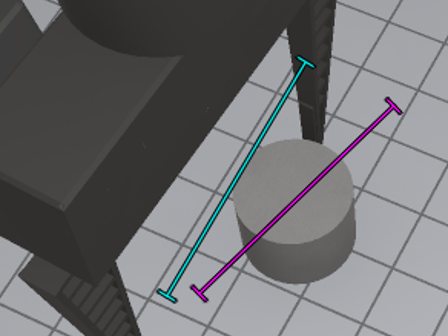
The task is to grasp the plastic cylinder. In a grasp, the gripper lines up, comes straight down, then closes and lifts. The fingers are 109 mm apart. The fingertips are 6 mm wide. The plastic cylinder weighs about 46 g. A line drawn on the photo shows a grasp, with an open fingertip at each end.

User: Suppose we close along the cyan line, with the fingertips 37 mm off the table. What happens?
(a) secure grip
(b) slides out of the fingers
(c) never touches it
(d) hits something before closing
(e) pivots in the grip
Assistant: c
